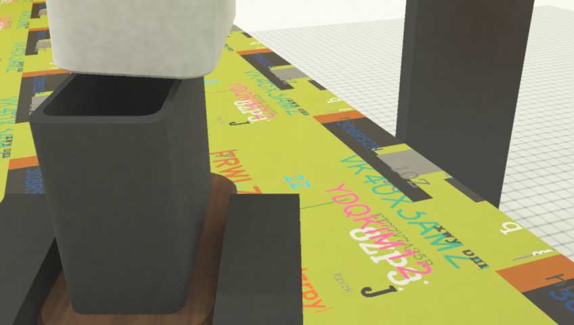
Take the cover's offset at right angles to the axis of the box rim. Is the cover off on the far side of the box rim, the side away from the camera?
Yes
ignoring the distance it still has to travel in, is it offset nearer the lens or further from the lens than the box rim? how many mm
further from the lens, 6.3 mm
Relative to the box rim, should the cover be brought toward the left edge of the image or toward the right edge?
It should be brought toward the left edge.
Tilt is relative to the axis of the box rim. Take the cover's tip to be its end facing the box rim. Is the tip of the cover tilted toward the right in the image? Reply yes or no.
no
